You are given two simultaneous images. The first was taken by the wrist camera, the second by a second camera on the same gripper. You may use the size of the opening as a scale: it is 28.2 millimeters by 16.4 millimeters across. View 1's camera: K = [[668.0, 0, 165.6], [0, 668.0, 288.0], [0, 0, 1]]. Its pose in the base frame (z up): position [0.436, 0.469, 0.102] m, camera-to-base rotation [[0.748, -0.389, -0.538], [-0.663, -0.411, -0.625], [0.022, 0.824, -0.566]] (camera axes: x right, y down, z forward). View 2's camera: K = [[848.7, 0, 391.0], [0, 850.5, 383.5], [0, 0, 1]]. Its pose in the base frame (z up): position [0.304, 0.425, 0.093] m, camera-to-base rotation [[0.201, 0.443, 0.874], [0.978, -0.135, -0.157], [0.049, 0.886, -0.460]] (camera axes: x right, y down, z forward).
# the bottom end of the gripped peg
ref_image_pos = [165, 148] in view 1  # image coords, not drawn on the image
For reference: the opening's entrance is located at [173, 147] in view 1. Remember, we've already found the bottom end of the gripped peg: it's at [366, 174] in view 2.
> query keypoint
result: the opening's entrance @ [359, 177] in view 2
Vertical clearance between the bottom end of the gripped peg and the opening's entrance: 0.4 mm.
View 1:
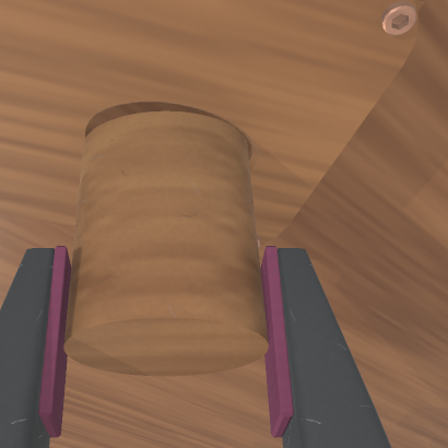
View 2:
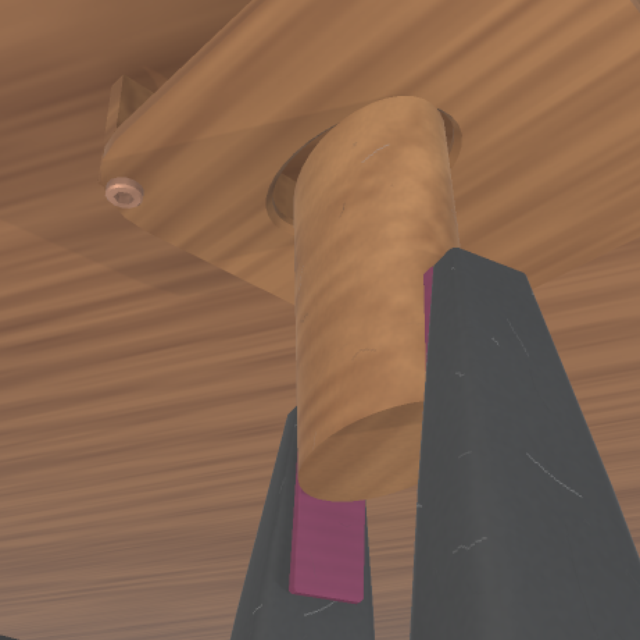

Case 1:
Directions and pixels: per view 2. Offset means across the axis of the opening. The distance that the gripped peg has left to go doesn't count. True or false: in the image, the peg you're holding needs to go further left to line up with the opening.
True
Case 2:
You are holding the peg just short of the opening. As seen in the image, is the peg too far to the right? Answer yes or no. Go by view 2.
Yes
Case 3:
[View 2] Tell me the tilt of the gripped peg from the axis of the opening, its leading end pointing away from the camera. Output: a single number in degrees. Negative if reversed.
1
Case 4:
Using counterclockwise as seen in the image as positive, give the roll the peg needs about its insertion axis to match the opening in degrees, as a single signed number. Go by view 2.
-18
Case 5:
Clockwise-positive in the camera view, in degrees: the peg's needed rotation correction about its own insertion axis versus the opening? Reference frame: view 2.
18°
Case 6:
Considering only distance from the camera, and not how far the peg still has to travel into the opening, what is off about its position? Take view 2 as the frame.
It is too close to the camera
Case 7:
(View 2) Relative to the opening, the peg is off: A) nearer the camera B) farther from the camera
A
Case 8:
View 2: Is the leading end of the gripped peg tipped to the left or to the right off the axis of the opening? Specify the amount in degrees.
1 degree left
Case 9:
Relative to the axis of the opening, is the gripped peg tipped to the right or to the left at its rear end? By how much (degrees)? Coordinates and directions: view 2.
1 degree right
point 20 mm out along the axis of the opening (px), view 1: [177, 240]
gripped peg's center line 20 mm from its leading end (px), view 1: [165, 241]
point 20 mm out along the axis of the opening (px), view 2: [365, 310]
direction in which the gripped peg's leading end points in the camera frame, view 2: [-0.07, -0.88, 0.47]
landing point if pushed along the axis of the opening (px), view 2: [366, 171]
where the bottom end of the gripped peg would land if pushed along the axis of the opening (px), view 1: [165, 146]
